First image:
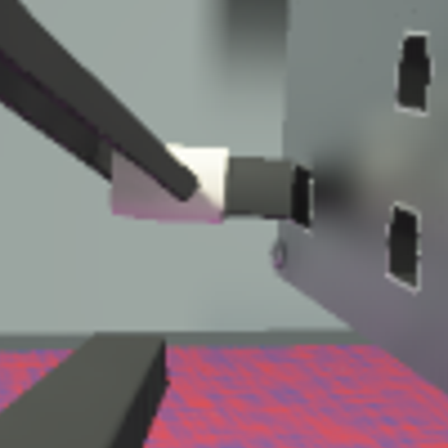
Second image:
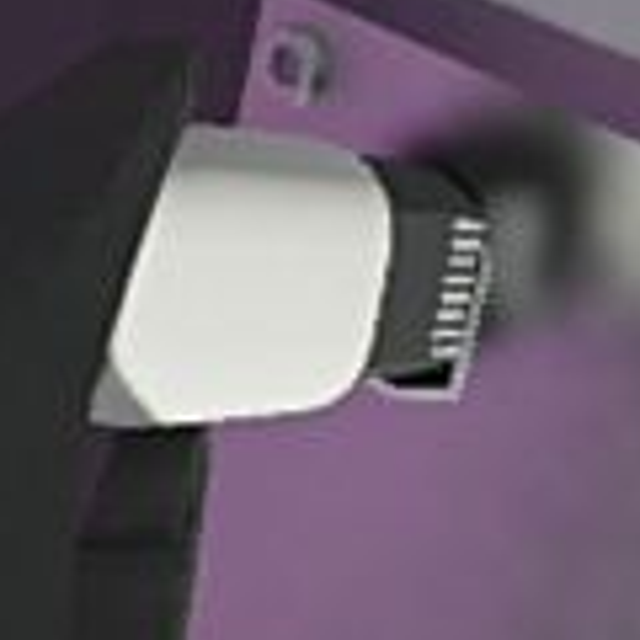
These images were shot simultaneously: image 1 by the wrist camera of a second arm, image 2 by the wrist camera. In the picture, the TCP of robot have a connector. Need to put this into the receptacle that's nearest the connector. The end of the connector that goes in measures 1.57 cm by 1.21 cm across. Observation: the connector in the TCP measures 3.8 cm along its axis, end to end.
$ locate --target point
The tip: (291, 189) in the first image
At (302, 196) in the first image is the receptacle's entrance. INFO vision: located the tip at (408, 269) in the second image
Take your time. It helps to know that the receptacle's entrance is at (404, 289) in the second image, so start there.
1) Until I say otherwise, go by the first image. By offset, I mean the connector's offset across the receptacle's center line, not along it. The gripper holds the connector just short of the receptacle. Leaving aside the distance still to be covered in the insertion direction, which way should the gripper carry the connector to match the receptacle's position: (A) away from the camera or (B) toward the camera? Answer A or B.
B

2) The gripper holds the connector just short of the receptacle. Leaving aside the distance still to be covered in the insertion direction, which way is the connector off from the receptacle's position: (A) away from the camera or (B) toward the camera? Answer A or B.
A

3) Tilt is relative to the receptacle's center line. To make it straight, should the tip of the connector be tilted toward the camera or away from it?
The tip should be tilted 12° away from the camera.

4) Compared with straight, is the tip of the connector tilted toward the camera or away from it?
The tip is tilted 12° toward the camera.

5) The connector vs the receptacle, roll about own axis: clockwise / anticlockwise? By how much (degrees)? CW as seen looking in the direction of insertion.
anticlockwise, 11°
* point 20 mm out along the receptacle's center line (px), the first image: (209, 194)
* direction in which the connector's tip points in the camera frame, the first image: [0.99, 0.04, 0.15]
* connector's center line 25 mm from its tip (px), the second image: (190, 269)
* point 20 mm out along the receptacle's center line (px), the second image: (223, 348)
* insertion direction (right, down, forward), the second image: [0.57, -0.07, 0.82]
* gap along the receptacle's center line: 2 mm
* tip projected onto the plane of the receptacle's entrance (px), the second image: (422, 265)
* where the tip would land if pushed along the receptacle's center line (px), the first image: (299, 189)

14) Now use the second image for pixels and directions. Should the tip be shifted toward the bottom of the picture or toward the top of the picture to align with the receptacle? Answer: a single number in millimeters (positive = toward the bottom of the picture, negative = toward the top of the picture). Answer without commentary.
+1
